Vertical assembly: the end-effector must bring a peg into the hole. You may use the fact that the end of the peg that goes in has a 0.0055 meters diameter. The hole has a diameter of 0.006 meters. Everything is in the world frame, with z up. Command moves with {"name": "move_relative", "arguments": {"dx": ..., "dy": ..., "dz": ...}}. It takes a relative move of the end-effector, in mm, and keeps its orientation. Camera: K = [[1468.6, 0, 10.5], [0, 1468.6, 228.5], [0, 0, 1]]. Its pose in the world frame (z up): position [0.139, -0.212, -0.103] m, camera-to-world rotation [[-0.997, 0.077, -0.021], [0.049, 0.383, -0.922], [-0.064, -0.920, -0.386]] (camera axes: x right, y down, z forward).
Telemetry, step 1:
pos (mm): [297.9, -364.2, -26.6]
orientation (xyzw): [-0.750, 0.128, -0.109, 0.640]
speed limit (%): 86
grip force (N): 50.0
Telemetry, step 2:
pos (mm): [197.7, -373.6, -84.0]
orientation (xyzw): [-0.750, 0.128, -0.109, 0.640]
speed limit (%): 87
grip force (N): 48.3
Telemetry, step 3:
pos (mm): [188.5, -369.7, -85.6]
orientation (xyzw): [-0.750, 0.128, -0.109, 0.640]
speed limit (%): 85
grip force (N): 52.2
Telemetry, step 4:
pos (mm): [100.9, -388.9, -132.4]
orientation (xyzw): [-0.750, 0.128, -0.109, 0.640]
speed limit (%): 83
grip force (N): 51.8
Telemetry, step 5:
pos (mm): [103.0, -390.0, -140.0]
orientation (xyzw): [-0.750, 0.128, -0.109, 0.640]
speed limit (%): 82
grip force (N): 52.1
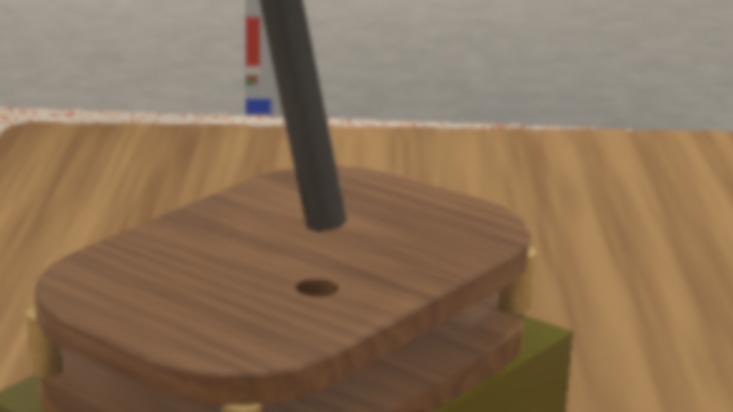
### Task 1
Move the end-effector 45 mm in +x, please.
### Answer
{"name": "move_relative", "arguments": {"dx": 45.0, "dy": 0.0, "dz": 0.0}}

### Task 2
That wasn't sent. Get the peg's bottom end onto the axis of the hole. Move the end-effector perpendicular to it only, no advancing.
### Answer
{"name": "move_relative", "arguments": {"dx": -0.1, "dy": -5.0, "dz": 0.0}}

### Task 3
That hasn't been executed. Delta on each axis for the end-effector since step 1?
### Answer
[-194.9, -25.8, -113.4]

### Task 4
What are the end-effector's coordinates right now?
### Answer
[103.0, -390.0, -140.0]
